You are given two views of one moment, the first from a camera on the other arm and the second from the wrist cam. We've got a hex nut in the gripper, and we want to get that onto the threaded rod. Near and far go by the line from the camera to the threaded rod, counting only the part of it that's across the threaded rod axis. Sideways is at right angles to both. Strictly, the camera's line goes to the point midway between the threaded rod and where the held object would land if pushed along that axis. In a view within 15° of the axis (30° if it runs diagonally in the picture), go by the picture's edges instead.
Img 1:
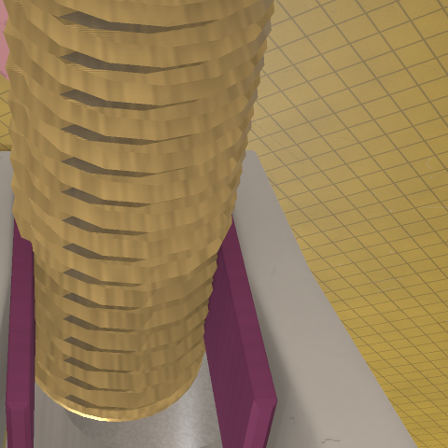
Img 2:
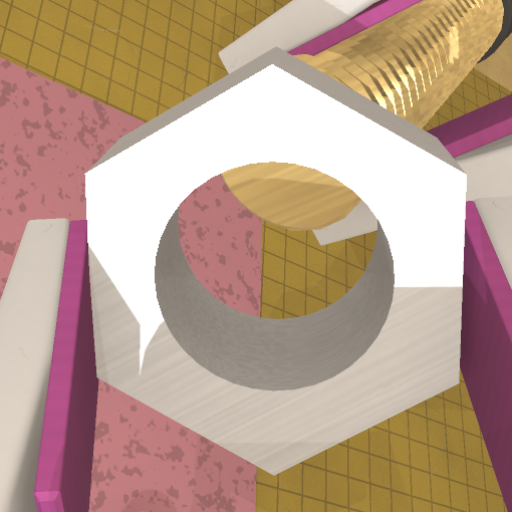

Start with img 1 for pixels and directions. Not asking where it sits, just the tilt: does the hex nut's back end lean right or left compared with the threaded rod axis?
right
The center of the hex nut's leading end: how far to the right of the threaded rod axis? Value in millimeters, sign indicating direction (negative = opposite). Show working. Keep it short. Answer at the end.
Leading end at (152, 391), threaded rod at (112, 340)
Gap along the axis ≈ 11.7 mm
Pushed straight on, it lands at (159, 342)
Its miss has a component of 47.1 px right
Scale that way ≈ 7.91 px/mm
Offset = 47.1 / 7.91 = 6.0 mm
Answer: 6.0
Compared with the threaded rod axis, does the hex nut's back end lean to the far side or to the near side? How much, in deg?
23° to the near side
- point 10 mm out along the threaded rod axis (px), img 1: (109, 382)
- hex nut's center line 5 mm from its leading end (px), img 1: (152, 422)
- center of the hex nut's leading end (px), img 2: (277, 224)
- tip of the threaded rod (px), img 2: (287, 153)
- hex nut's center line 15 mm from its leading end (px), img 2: (274, 262)
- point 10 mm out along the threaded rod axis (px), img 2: (257, 179)
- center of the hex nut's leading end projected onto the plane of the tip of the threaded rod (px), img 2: (310, 190)
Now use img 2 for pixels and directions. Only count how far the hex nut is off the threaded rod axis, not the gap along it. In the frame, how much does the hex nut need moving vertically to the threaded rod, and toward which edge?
5.8 mm, toward the top edge
